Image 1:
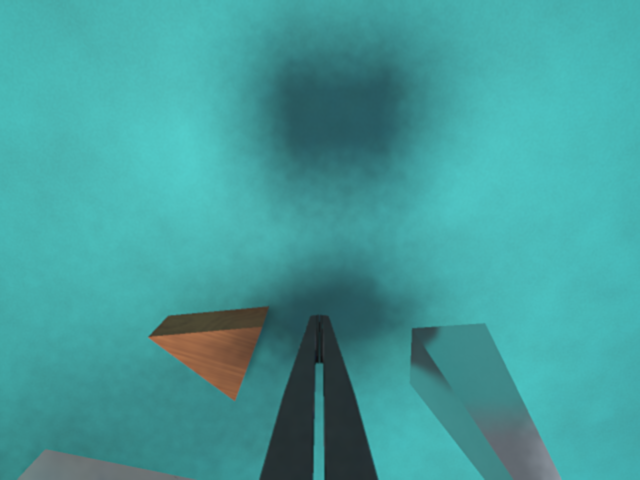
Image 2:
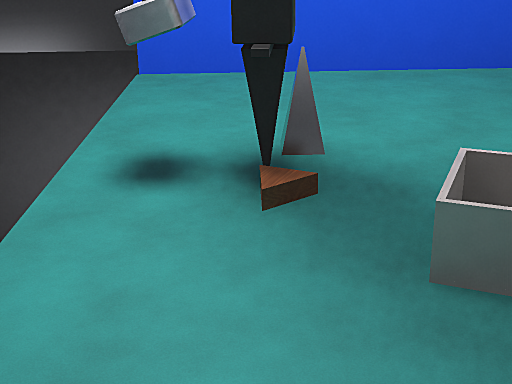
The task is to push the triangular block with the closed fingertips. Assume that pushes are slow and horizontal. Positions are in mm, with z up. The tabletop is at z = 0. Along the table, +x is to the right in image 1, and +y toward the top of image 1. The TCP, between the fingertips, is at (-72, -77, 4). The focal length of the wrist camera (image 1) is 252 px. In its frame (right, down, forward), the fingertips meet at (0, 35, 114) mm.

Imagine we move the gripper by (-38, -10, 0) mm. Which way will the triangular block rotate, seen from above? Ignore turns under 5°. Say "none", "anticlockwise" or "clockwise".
anticlockwise
